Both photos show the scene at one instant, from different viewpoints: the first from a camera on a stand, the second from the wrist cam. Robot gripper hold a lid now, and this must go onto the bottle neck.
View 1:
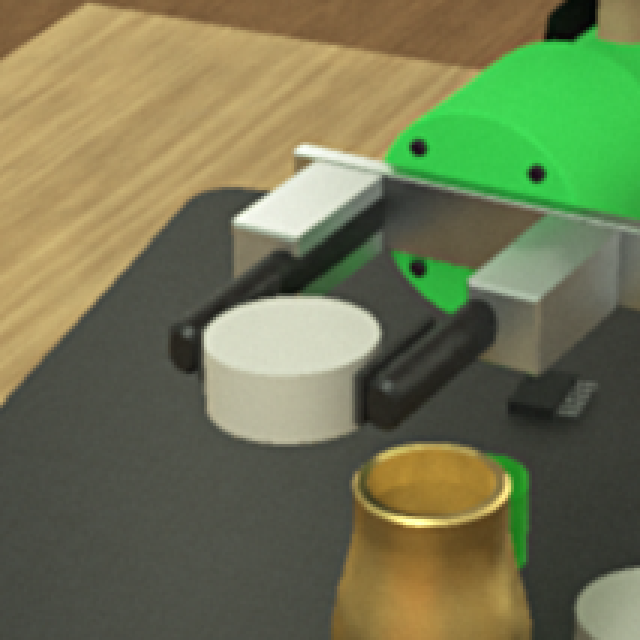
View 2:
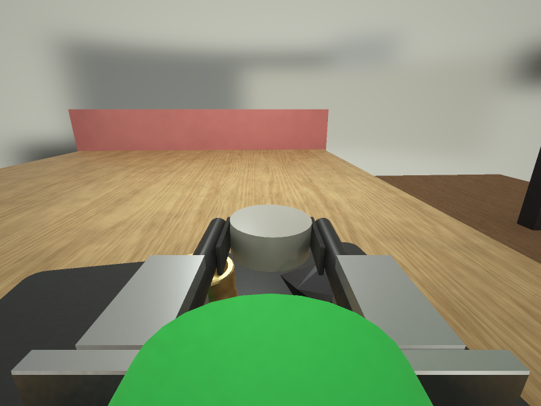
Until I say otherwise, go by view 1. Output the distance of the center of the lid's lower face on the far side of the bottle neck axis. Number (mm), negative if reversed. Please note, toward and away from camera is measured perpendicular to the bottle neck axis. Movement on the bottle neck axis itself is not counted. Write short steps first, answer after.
View 1: leading end at (293, 402), bottle neck at (431, 481)
View 2: leading end at (270, 249), bottle neck at (200, 267)
Let g be the gap along the axis, d the offset away from view 1's camera, and s the offset to the right in view 1
s ≈ -32.2 mm
In view 1 it looks 18.9 mm out along the axis: 0.85 g + 0.52 d + 0.01 s = 18.9
In view 2 it looks 3.6 mm out along the axis: 0.86 g - 0.49 d - 0.13 s = 3.6
Solving: g = 10.6 mm, d = 19.7 mm
Answer: 19.7

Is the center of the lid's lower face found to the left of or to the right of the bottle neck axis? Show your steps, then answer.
Leading end at (293, 402), bottle neck at (431, 481)
Gap along the axis ≈ 10.6 mm
Pushed straight on, it lands at (294, 440)
Its miss has a component of 136.1 px left
Scale that way ≈ 4.23 px/mm
Offset = 136.1 / 4.23 = 32.2 mm
Answer: Left
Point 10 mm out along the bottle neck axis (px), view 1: (431, 444)
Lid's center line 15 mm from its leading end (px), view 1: (291, 346)
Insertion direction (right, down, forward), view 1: [0.10, 0.83, 0.56]
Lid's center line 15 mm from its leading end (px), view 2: (270, 224)
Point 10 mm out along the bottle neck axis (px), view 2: (199, 250)
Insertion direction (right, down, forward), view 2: [0.00, 0.95, 0.32]
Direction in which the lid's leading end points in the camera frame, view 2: [-0.03, 0.94, 0.34]
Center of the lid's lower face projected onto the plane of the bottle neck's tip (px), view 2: (270, 267)
